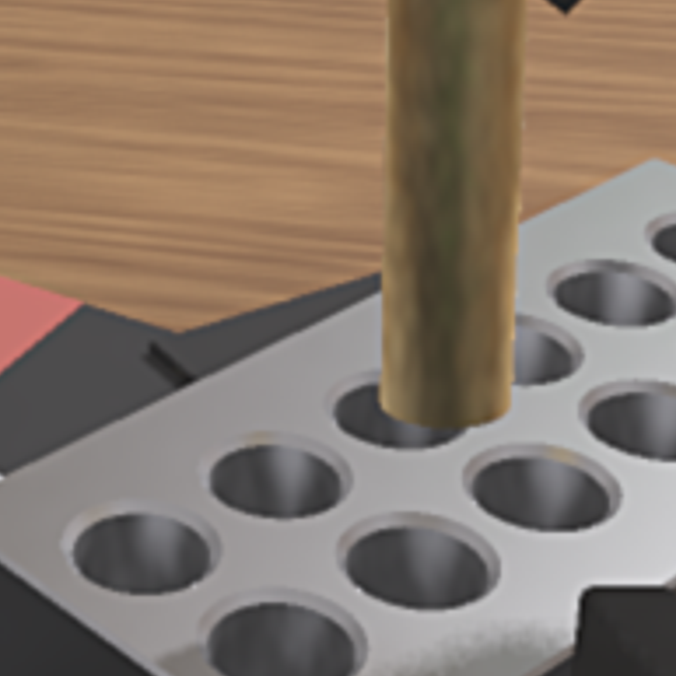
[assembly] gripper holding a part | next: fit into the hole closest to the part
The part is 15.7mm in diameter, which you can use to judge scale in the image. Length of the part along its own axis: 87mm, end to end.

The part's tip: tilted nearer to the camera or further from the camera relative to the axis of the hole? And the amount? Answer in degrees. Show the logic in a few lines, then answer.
If it were straight, the part would be seen about 57° from end-on
It's seen about 65° from end-on
Its top leans 65 - 57 = 8° further from the camera, so its tip points nearer to the camera
Answer: 8 degrees nearer
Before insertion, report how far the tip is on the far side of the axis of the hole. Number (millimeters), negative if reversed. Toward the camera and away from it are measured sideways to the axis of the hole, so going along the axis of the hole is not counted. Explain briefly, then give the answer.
Tip at (445, 402), hole at (417, 559)
Gap along the axis ≈ 26.1 mm
Pushed straight in, it lands at (424, 569)
Its miss has a component of 8.3 px nearer to the camera
Scale that way ≈ 4.6 px/mm
Offset = 8.3 / 4.6 = 1.8 mm
Answer: -1.8
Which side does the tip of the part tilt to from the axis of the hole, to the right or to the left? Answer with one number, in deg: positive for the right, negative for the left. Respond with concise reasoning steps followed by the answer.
Tip at (445, 402)
50 mm back along its center line: (456, 7)
If it were straight, that would be at (491, 28)
The difference has a component of 37.8 px to the left
At about 9.11 px/mm, that's 37.8 / 9.11 = 4.1 mm
Its top leans asin(4.1 / 50) = 5° that way, so its tip points to the right
Answer: 5
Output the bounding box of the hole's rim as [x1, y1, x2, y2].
[346, 517, 490, 603]
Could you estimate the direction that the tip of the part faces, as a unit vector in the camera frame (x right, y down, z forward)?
[0.08, 0.92, 0.39]
